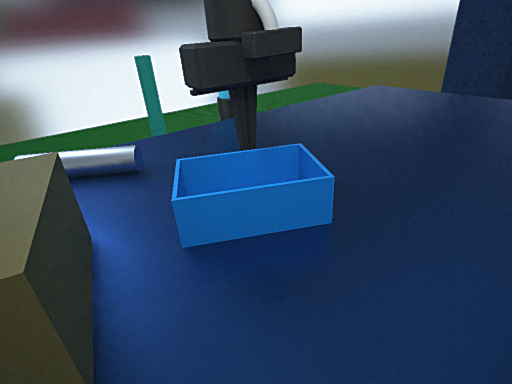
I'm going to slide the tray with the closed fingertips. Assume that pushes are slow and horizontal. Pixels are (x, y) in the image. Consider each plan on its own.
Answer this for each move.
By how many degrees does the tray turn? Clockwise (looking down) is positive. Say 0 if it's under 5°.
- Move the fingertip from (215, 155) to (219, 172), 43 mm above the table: -21
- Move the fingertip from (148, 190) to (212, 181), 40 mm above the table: 0
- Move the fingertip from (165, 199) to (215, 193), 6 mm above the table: 15
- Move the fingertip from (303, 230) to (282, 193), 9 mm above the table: -35
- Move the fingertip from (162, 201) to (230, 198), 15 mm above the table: 0
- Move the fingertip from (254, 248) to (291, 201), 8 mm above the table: -31
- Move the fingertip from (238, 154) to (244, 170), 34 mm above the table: 0
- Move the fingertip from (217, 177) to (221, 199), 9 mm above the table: -20
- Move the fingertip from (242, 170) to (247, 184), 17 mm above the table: 0
